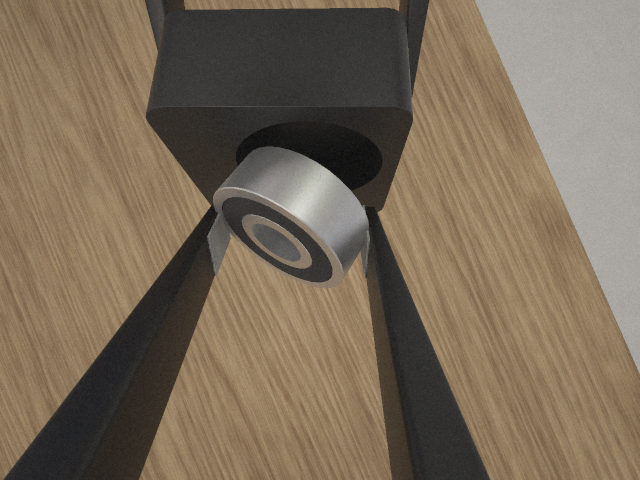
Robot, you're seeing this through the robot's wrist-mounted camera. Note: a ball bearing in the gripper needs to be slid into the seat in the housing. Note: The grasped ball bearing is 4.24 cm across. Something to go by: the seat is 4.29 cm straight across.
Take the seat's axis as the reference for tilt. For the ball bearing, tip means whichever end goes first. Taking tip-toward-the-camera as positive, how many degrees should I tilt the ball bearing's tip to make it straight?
9.7 degrees
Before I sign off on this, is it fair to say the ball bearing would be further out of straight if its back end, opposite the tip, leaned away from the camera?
No
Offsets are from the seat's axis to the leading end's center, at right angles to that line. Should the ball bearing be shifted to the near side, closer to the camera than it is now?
Yes
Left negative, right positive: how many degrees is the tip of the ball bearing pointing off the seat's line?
29.3°
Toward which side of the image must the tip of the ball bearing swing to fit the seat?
Left
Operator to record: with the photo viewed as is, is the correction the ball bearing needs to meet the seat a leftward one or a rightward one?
Rightward
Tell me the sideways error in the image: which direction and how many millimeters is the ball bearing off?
Left, 1.1 mm
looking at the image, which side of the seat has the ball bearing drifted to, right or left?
left
